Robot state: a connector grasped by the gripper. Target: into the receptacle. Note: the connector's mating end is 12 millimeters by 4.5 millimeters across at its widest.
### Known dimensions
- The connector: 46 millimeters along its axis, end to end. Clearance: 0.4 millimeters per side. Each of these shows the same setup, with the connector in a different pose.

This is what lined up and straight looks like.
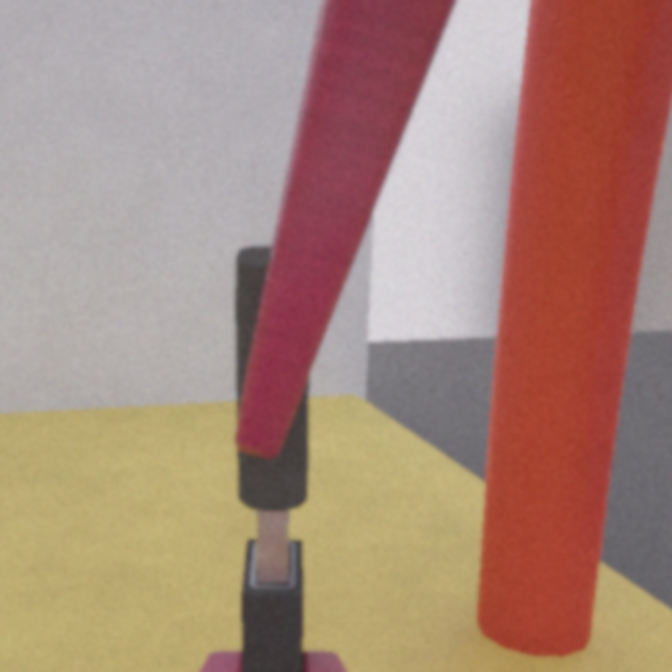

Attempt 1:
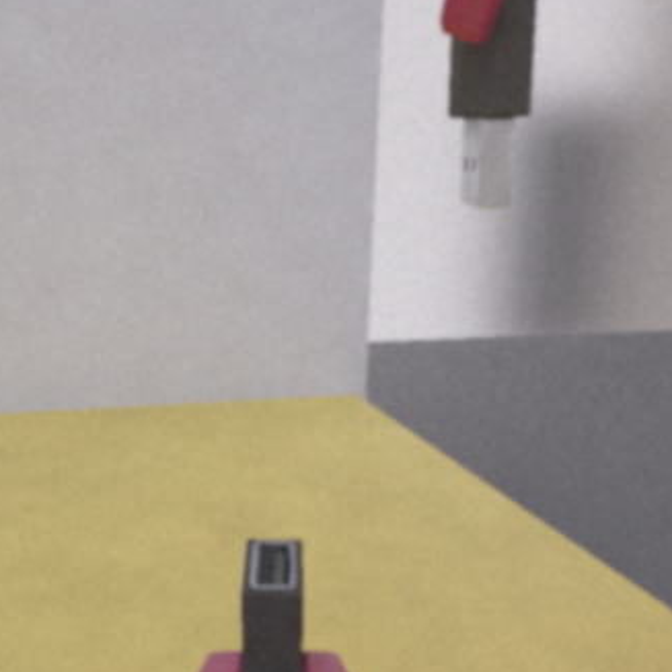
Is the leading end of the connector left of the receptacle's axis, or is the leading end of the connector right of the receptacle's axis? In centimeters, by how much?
2.86 cm right
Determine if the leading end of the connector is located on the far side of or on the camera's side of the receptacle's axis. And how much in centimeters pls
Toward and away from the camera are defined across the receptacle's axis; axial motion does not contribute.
1.86 cm to the far side
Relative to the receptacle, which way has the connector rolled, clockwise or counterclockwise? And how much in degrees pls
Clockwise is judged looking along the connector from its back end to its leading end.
2° counterclockwise
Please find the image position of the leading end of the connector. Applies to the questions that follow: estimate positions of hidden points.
(483, 204)
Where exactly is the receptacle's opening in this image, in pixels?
(273, 563)
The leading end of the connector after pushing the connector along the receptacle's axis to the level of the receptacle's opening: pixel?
(460, 517)
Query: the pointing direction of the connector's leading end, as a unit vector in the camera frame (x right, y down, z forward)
[0.02, 0.96, 0.29]

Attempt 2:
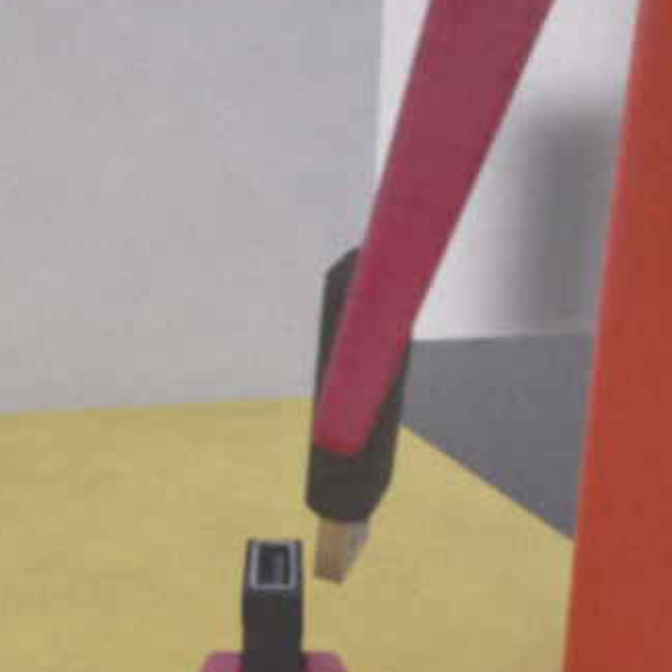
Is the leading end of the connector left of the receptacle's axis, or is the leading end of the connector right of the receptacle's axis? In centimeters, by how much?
0.99 cm right
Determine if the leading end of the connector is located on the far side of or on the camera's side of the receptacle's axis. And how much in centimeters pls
0.02 cm to the camera's side
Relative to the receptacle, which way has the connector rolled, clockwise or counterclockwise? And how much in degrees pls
22° clockwise
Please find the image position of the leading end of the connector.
(341, 557)
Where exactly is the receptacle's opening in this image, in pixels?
(273, 563)
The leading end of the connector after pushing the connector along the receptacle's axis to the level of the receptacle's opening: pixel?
(340, 565)
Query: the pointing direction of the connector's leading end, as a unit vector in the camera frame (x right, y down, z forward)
[-0.05, 0.86, 0.51]

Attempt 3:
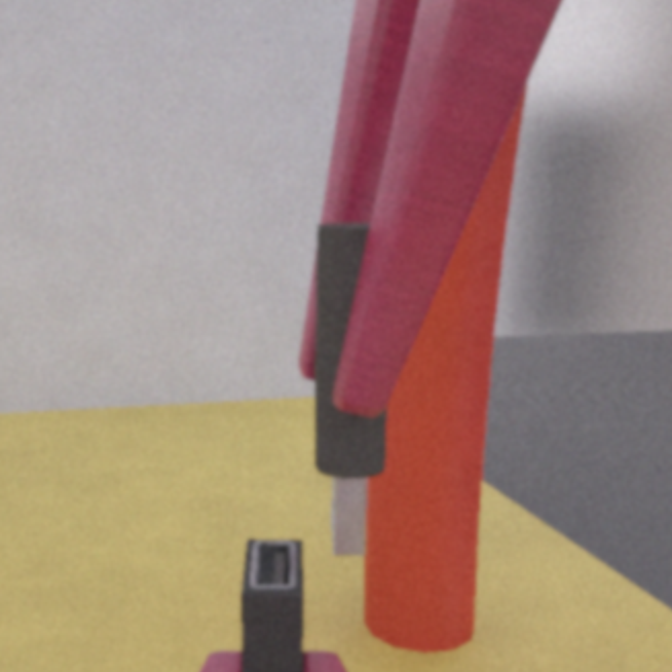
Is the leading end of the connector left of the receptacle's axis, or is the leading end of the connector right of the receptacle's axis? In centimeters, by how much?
1.08 cm right
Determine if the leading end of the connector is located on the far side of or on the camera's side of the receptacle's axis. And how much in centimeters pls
0.10 cm to the far side
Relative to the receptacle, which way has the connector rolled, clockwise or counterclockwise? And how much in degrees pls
1° clockwise
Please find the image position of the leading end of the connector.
(347, 541)
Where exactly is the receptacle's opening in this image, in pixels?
(273, 563)
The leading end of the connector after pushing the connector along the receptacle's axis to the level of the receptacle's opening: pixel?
(346, 562)
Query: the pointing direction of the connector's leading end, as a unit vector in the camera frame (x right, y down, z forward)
[0.00, 0.97, 0.23]

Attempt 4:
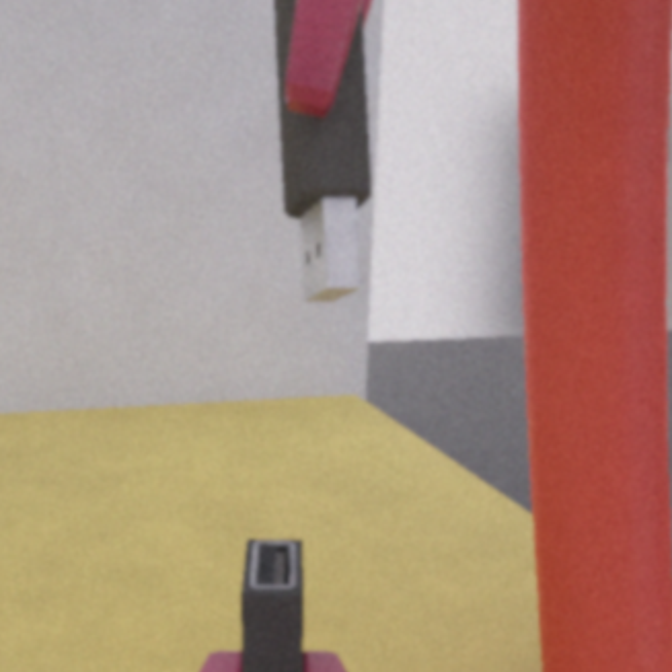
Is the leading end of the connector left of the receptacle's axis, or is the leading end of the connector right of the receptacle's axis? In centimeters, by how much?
0.78 cm right
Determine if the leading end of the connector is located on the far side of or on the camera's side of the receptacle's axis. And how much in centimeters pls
0.13 cm to the far side
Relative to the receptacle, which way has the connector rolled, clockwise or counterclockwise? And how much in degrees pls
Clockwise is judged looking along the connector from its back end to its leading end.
15° counterclockwise
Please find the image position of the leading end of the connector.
(331, 296)
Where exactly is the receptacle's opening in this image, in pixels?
(273, 563)
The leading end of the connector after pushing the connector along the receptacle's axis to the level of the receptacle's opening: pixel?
(326, 560)
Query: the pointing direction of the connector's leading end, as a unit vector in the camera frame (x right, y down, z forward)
[0.05, 1.00, -0.02]

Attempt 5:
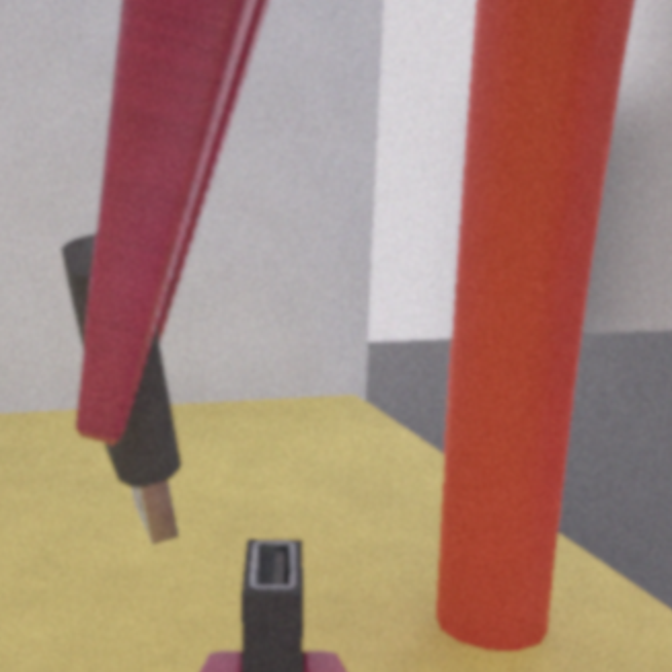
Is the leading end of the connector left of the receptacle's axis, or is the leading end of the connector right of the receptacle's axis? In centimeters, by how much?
1.77 cm left
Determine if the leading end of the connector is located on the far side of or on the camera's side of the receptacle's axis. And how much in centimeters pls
1.28 cm to the far side
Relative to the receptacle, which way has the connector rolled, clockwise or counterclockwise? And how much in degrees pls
21° counterclockwise
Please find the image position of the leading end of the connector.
(156, 520)
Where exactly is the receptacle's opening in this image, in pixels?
(273, 563)
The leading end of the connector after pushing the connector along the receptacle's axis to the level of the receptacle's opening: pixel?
(156, 528)
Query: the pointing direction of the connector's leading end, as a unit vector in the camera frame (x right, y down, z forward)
[0.10, 0.85, 0.52]

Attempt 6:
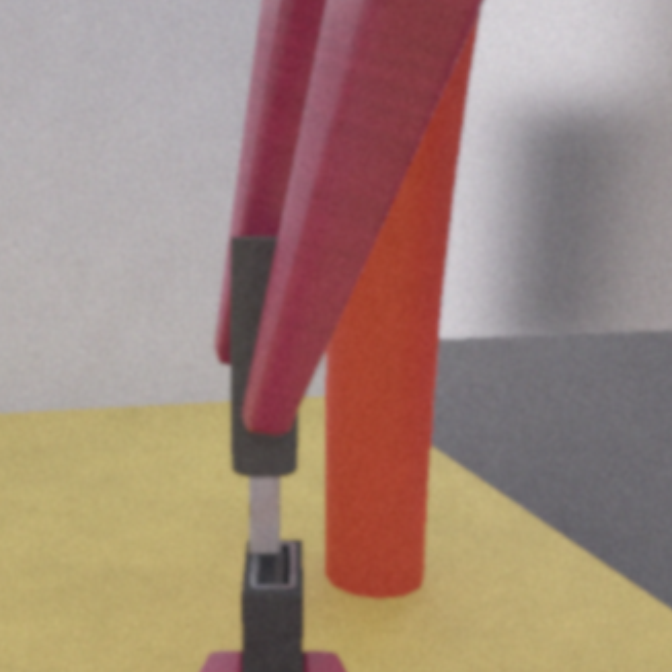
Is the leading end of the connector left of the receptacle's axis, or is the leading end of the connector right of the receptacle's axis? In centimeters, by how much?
0.15 cm left
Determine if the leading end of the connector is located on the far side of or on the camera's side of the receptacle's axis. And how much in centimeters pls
0.57 cm to the far side
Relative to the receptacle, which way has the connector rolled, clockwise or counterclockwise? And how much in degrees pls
3° counterclockwise
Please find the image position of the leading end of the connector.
(263, 539)
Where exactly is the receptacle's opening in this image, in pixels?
(273, 563)
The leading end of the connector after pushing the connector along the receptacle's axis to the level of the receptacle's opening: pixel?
(263, 545)
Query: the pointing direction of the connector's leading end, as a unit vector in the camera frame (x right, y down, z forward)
[0.00, 0.98, 0.20]

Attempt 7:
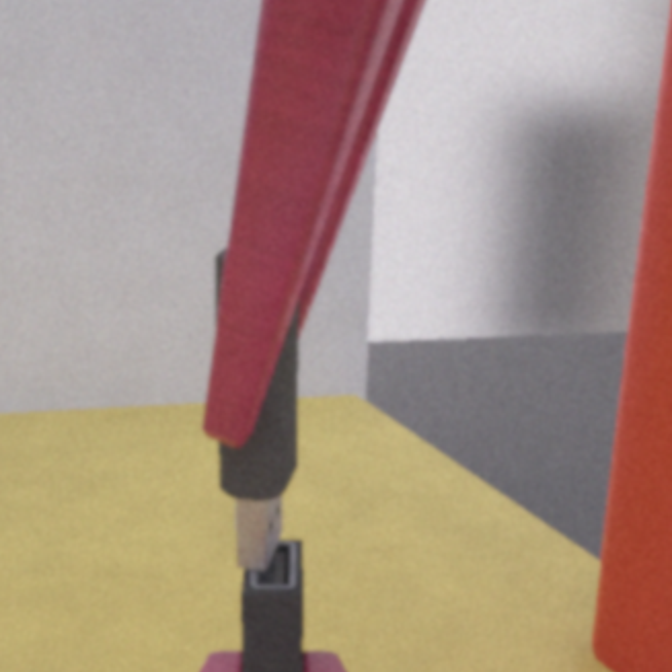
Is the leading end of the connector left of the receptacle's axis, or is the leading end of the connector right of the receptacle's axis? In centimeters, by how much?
0.20 cm left
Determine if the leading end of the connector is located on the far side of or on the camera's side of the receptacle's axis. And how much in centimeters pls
0.37 cm to the far side
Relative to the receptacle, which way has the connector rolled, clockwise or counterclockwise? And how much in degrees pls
11° clockwise
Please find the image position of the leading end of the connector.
(260, 550)
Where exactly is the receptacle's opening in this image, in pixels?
(273, 563)
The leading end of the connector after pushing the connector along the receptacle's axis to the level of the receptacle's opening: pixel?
(260, 551)
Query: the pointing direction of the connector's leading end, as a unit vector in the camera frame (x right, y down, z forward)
[0.00, 0.94, 0.35]
